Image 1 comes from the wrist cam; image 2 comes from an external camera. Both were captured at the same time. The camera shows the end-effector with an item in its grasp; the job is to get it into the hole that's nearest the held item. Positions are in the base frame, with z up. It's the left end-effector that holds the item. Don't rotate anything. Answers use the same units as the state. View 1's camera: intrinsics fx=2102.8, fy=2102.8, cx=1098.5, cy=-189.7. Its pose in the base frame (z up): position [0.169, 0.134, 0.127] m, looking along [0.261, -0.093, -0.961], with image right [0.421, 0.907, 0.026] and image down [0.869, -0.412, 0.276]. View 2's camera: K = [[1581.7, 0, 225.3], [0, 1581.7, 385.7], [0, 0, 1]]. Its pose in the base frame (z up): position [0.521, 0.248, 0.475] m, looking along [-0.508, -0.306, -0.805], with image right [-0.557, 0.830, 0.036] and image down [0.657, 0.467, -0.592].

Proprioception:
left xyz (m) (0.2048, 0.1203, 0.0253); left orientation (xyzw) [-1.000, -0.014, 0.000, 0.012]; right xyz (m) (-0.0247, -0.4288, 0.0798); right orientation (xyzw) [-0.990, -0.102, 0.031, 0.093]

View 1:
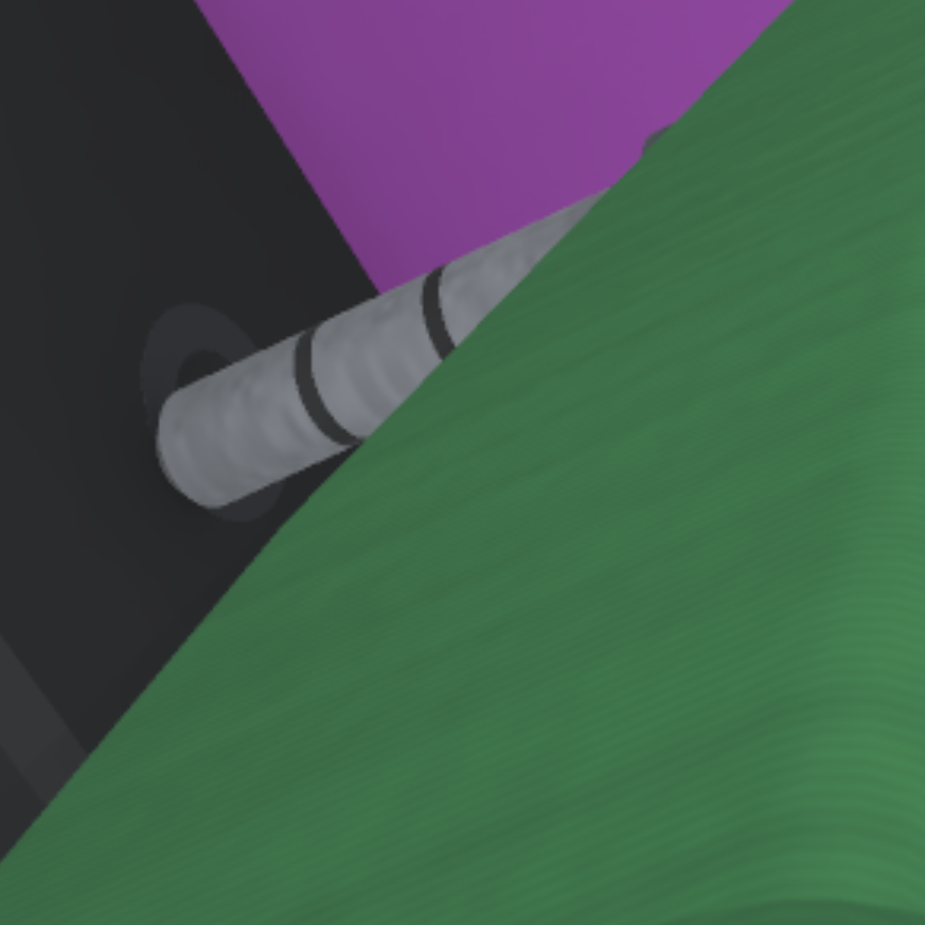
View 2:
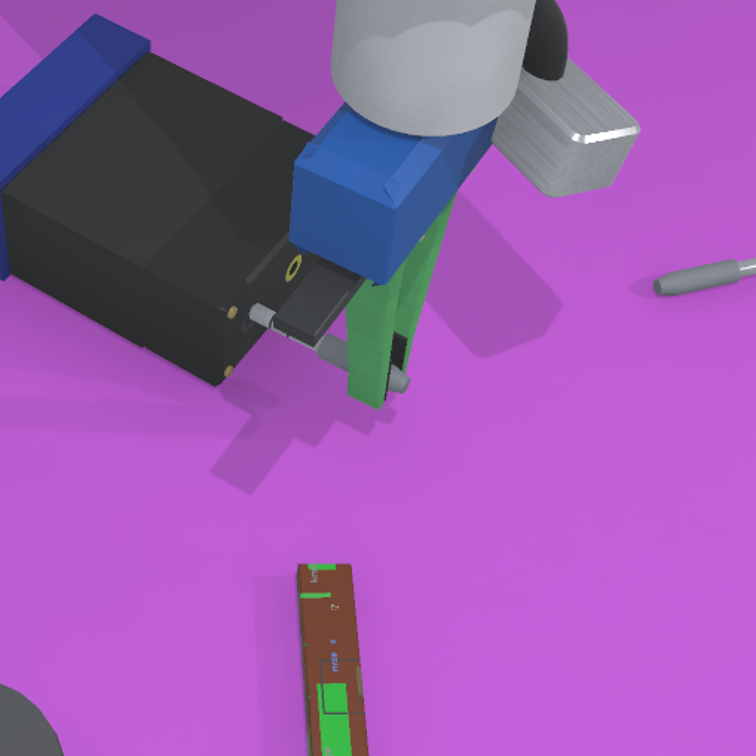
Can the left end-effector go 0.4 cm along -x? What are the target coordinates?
(0.2008, 0.1203, 0.0253)
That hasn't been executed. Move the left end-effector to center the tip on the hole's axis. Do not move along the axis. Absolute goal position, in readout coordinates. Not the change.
(0.2050, 0.1203, 0.0207)
